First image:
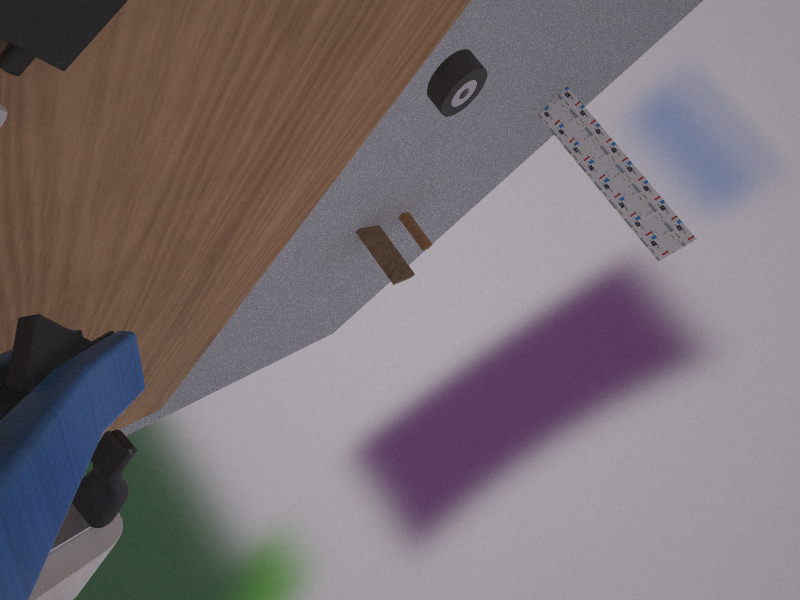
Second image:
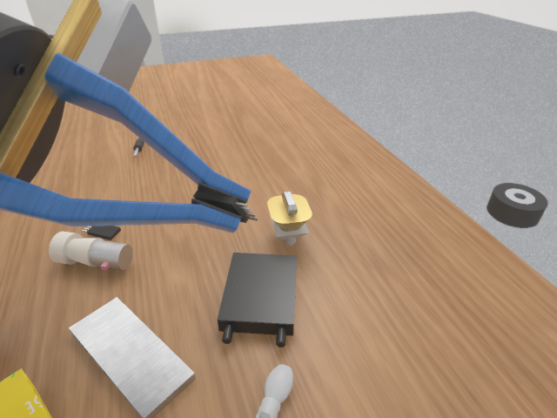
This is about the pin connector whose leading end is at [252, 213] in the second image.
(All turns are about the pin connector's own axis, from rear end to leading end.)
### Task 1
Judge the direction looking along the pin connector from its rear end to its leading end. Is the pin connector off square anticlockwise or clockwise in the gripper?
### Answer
anticlockwise
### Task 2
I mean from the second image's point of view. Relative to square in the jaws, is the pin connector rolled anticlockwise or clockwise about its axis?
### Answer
clockwise
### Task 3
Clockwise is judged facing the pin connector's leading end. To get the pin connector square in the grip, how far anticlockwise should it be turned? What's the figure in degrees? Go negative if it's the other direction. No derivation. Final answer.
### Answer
16
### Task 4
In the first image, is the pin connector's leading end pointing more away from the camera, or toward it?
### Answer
away
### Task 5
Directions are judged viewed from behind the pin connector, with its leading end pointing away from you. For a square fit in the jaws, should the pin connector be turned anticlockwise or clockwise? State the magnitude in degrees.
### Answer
16 degrees clockwise
